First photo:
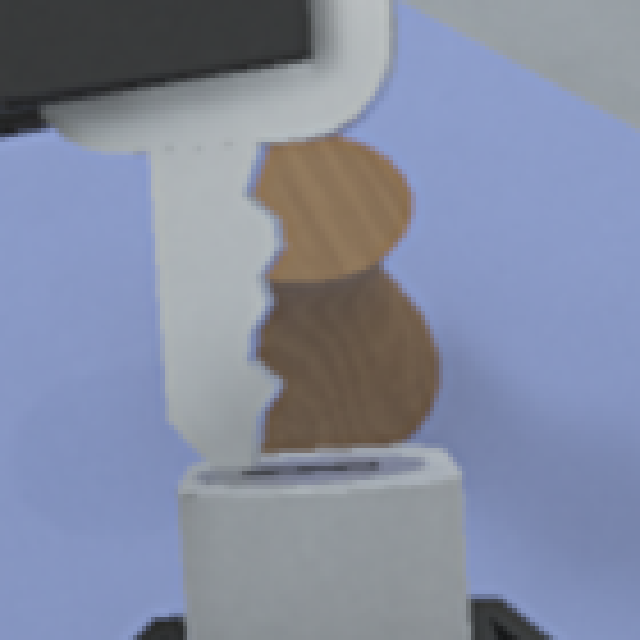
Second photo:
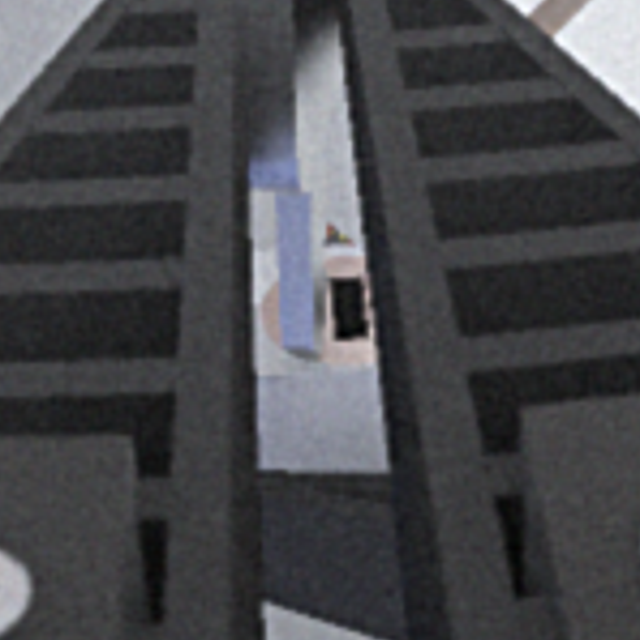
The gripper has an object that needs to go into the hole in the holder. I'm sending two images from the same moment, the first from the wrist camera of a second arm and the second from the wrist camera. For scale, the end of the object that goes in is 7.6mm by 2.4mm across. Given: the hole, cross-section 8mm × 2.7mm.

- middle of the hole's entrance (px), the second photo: [348, 308]
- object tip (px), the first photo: [237, 465]

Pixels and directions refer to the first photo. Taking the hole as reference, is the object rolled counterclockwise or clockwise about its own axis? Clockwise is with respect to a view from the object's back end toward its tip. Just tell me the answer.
clockwise

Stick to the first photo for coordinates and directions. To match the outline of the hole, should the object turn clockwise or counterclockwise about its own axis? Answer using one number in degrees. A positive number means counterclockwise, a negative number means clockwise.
11
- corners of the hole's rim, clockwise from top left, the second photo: [328, 278], [363, 276], [370, 339], [334, 342]
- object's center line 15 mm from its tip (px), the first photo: [220, 216]
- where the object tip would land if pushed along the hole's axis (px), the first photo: [237, 468]
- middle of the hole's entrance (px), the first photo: [310, 470]
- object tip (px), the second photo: [306, 345]

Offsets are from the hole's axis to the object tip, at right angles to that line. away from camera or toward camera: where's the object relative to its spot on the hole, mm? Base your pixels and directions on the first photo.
away from camera, 3 mm
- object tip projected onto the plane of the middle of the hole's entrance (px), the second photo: [307, 347]
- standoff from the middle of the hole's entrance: 0 mm
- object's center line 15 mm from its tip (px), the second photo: [302, 183]

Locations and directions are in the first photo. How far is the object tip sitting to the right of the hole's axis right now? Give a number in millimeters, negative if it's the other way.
-4

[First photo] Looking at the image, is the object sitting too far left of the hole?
Yes
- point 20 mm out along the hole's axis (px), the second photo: [339, 89]
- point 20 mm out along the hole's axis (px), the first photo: [289, 127]

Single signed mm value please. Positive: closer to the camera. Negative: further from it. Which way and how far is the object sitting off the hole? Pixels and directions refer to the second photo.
4

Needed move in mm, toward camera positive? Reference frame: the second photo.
-4 mm
